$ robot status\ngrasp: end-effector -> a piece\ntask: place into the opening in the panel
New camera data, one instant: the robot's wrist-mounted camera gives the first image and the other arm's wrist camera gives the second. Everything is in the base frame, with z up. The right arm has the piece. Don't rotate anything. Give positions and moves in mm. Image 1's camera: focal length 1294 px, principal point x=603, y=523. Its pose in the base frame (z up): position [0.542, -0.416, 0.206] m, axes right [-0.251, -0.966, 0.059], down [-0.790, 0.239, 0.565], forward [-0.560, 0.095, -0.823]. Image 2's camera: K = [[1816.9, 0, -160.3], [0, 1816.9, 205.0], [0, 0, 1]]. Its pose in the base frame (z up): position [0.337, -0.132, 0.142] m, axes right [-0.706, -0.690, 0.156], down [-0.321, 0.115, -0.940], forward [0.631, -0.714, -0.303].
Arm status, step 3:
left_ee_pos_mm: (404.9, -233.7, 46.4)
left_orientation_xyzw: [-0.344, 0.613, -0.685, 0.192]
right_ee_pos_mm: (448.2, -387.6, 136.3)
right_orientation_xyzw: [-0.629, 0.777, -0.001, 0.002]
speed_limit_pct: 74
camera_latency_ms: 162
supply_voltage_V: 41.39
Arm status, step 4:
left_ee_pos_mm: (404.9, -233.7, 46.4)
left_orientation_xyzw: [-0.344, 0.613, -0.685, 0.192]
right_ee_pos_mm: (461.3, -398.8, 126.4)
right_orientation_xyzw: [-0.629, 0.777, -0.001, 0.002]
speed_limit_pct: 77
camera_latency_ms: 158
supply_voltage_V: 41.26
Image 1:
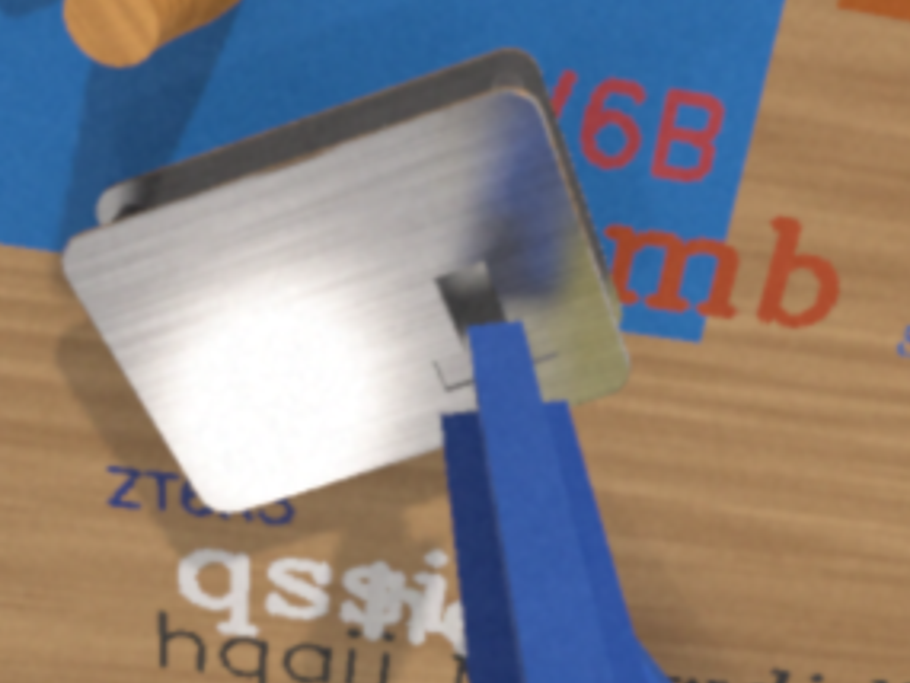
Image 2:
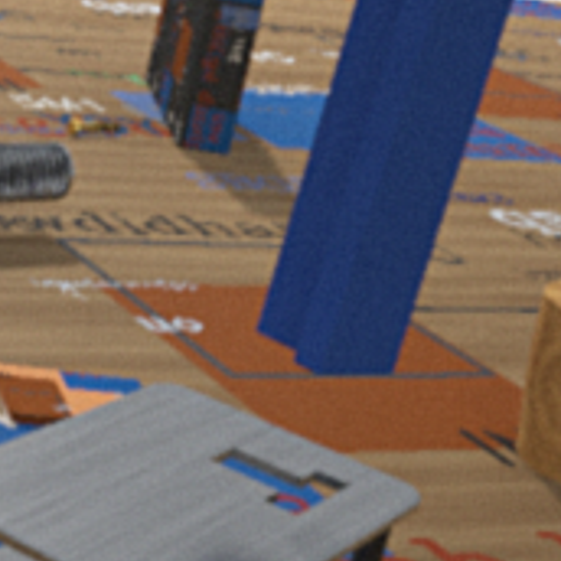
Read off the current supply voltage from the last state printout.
41.26 V
